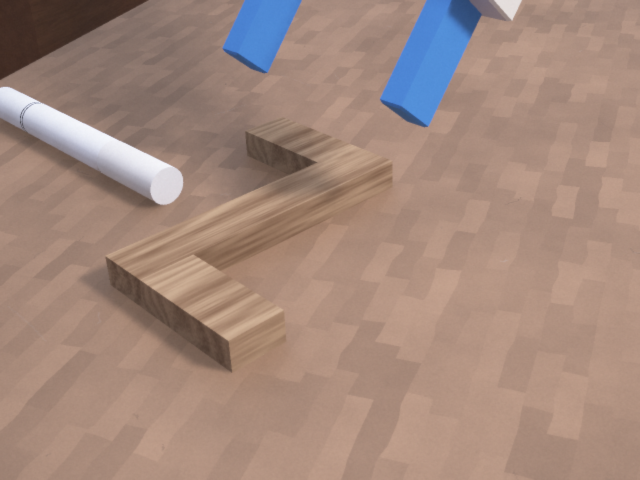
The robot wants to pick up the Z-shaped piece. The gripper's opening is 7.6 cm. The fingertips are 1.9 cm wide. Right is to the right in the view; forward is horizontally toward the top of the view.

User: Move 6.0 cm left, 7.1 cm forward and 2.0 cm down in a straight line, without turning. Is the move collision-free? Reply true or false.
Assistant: true
